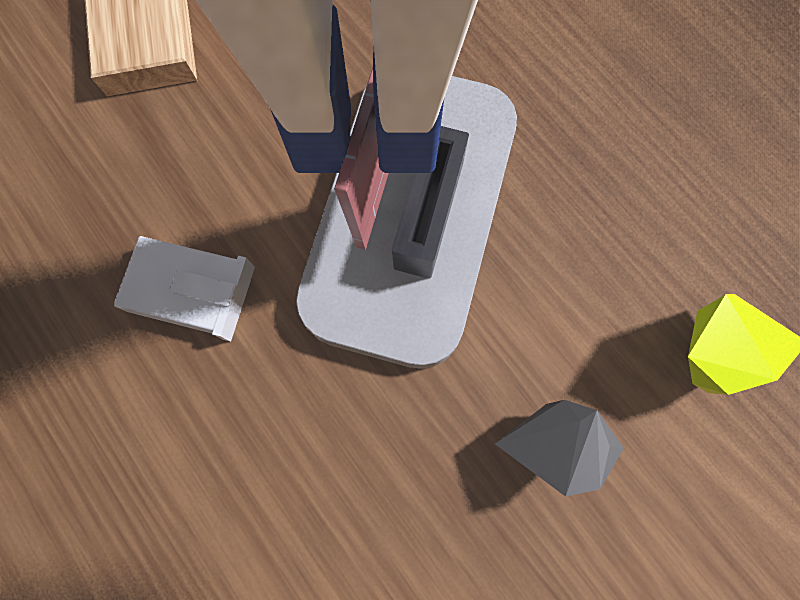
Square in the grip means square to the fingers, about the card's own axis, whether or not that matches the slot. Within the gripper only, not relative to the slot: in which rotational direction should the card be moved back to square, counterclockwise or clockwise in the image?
Counterclockwise

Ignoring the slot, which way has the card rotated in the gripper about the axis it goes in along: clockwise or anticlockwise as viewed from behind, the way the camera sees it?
clockwise

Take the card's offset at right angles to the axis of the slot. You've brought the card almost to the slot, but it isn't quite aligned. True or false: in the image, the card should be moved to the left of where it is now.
False

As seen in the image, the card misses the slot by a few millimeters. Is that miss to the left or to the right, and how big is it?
To the left, 12 mm

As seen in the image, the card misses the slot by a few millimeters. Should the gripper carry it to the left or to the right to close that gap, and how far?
To the right, 12 mm

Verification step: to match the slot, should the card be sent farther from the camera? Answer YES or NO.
YES
